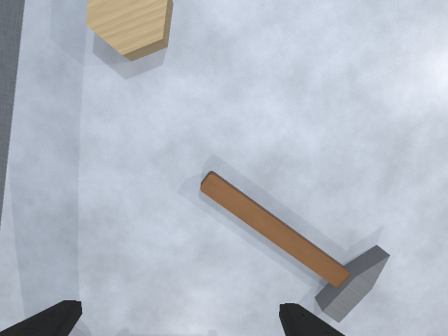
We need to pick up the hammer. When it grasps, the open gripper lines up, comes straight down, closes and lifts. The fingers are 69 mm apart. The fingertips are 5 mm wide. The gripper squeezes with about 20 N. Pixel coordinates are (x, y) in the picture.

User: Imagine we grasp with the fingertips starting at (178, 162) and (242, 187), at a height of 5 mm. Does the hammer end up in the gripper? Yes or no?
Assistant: No
